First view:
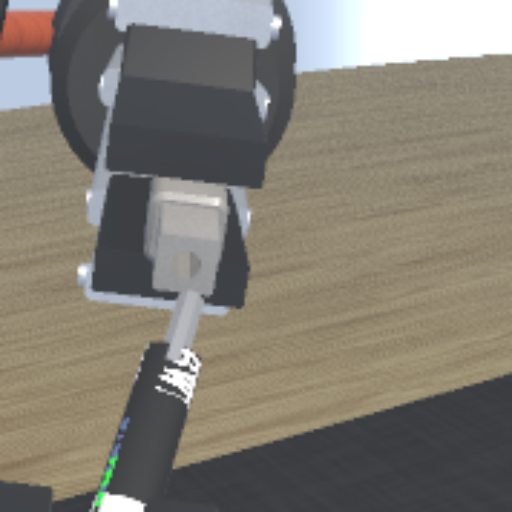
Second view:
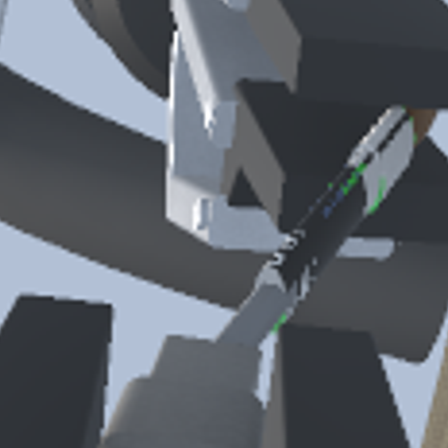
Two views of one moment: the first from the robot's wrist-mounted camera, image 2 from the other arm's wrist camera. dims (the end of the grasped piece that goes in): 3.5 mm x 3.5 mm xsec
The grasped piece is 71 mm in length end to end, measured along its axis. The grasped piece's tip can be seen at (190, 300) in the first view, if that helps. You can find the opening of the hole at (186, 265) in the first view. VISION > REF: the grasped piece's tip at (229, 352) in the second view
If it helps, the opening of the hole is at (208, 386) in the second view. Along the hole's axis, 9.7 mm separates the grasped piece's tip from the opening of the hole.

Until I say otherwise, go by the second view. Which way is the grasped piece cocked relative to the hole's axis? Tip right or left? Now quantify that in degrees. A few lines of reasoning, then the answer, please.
Tip at (229, 352)
50 mm back along its center line: (386, 152)
If it were straight, that would be at (274, 197)
The difference has a component of 93.7 px right
At about 8.34 px/mm, that's 93.7 / 8.34 = 11.2 mm
Its tail end leans asin(11.2 / 50) = 13° that way, so its tip points left
Final answer: 13° left
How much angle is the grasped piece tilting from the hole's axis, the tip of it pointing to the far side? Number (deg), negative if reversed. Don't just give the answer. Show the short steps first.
Tip at (229, 352)
50 mm back along its center line: (386, 152)
If it were straight, that would be at (274, 197)
The difference has a component of 80.9 px to the near side
At about 8.09 px/mm, that's 80.9 / 8.09 = 10.0 mm
Its tail end leans asin(10.0 / 50) = 12° that way, so its tip points to the far side
Final answer: 12
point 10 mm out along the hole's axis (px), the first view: (186, 295)
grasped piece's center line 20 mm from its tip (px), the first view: (158, 404)
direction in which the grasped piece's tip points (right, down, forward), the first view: [0.22, -0.67, 0.71]
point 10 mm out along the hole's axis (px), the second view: (221, 343)
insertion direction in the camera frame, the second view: [-0.10, 0.27, -0.96]
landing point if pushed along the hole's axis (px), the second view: (217, 394)
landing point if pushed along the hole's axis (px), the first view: (190, 271)
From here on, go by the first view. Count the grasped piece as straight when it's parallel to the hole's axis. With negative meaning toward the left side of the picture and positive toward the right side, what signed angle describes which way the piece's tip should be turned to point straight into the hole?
-11°
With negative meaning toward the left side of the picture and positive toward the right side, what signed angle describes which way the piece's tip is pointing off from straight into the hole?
+11°
